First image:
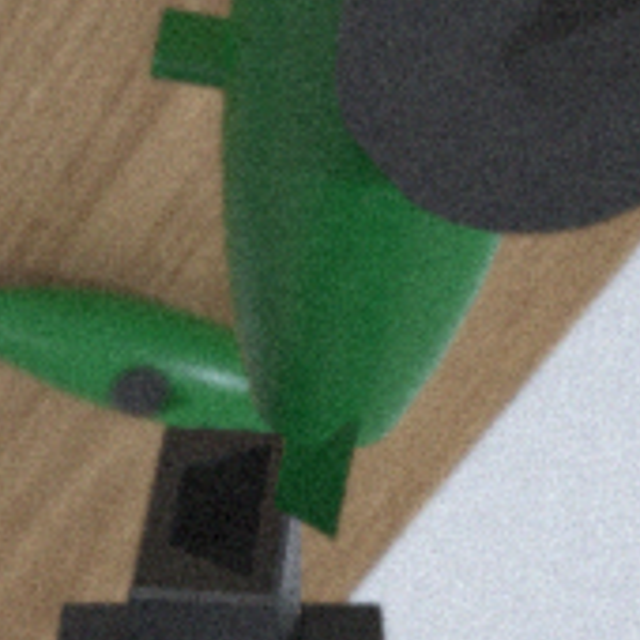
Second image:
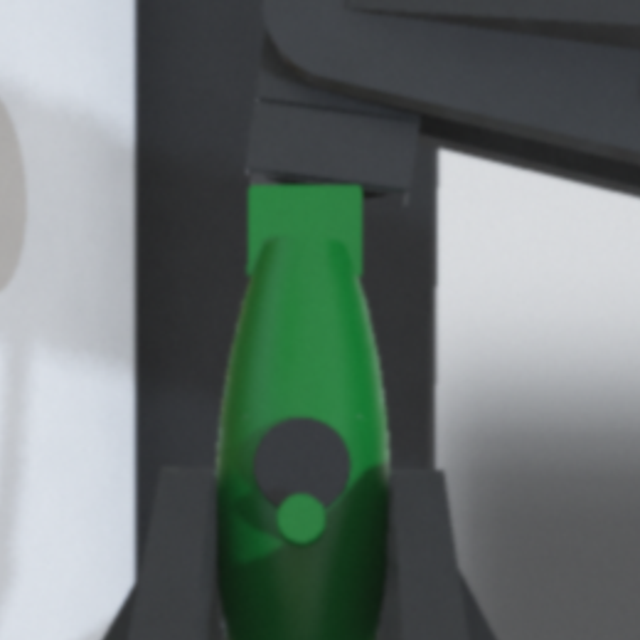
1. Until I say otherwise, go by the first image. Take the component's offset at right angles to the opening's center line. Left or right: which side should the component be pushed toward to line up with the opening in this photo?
left

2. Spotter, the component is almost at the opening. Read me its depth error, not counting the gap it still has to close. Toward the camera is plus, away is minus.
-1 mm

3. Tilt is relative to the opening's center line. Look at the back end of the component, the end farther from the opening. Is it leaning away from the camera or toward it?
Toward it

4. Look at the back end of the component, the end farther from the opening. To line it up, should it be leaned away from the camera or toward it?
Away

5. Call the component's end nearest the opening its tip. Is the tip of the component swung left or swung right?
It's swung left.

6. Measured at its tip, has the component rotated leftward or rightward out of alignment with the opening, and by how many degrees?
Leftward, 7°

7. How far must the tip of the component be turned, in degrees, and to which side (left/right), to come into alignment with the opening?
7 degrees, right
